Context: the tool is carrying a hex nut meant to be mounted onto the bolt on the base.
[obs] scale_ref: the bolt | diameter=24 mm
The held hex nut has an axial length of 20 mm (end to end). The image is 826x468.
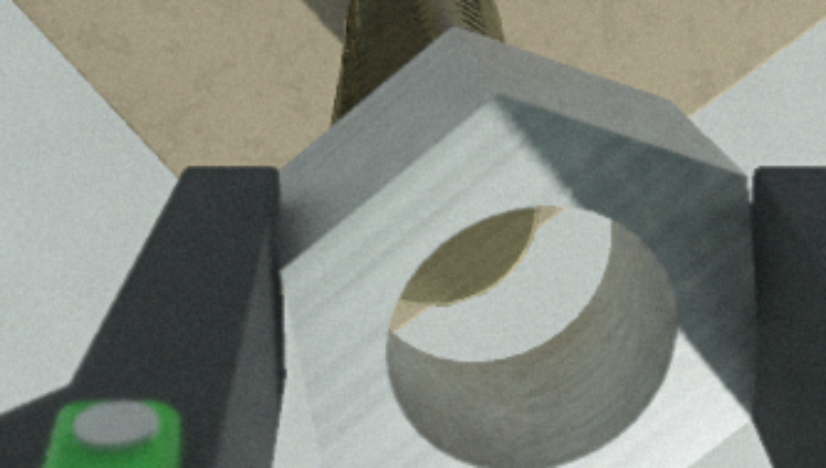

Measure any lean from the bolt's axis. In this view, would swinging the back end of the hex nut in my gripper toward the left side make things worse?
No

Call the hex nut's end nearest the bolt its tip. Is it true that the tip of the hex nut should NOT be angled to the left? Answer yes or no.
yes

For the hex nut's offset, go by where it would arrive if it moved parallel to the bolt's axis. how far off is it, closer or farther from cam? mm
closer, 2 mm

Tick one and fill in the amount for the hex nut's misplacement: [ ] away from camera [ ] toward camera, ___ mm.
Toward camera, 2 mm

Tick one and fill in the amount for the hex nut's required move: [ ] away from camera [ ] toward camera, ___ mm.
Away from camera, 2 mm

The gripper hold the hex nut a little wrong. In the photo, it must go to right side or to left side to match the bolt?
Left side

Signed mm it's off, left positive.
-5 mm
